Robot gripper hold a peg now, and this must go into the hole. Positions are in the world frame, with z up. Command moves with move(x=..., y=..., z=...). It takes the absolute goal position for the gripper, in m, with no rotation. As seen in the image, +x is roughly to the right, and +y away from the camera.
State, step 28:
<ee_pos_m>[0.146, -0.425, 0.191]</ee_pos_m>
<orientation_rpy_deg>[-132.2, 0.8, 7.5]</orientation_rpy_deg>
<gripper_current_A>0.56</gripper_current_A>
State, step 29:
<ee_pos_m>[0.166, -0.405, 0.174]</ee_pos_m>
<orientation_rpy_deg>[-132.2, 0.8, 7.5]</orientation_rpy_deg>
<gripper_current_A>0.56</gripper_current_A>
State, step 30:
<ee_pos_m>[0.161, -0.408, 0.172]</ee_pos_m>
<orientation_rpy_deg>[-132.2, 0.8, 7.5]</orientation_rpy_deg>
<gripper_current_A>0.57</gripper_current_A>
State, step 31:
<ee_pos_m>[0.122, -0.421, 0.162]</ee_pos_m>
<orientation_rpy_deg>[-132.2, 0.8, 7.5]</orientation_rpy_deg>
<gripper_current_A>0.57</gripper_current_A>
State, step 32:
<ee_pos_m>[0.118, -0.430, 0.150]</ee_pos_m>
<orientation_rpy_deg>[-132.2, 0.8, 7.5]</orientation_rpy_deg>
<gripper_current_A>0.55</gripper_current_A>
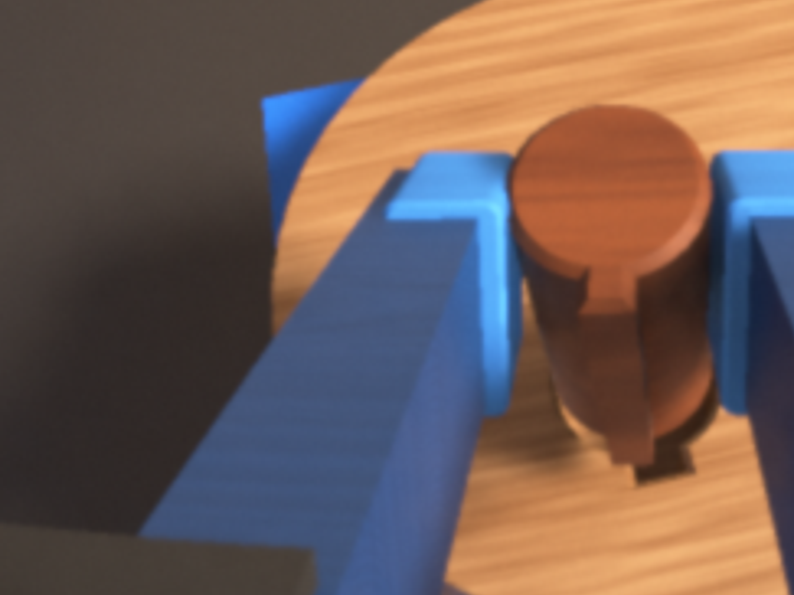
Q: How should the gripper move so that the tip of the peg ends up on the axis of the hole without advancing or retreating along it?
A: move(x=0.118, y=-0.427, z=0.150)
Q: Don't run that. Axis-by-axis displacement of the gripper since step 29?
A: [-0.048, -0.025, -0.024]
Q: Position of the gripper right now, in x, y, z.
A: [0.118, -0.430, 0.150]
